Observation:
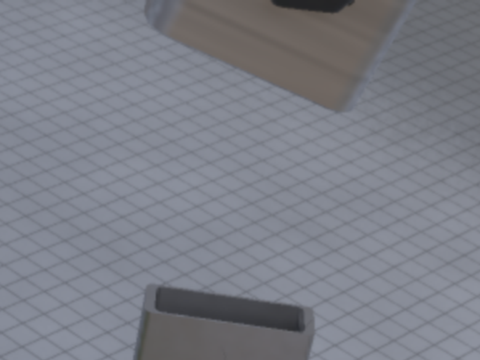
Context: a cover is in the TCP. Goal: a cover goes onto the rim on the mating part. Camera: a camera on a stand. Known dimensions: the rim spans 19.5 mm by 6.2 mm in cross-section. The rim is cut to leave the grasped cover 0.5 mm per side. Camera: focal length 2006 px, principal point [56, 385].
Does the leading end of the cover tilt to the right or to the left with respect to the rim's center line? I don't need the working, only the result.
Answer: Left

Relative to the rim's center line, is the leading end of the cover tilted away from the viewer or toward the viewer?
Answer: Toward

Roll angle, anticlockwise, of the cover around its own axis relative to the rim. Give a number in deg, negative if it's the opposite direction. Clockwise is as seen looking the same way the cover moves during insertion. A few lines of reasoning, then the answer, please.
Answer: Across its leading end, its midline runs from [143, 7] to [350, 100]
Matched to the rim, that would run from [143, 7] to [350, 100]
So it's rolled about 0°
Answer: 0

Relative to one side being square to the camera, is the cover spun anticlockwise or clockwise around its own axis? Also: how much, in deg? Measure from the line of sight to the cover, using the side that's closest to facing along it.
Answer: 12° anticlockwise
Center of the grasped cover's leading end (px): [248, 54]
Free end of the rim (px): [229, 309]
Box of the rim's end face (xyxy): [144, 282, 315, 336]
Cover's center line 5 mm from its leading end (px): [270, 13]
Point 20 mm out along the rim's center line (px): [262, 154]
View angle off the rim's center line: 59°
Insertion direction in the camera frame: [-0.13, 0.81, 0.57]
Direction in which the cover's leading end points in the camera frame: [-0.41, 0.76, 0.51]
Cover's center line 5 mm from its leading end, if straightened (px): [256, 10]
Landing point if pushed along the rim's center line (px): [198, 304]
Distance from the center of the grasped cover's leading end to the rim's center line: 3.6 mm
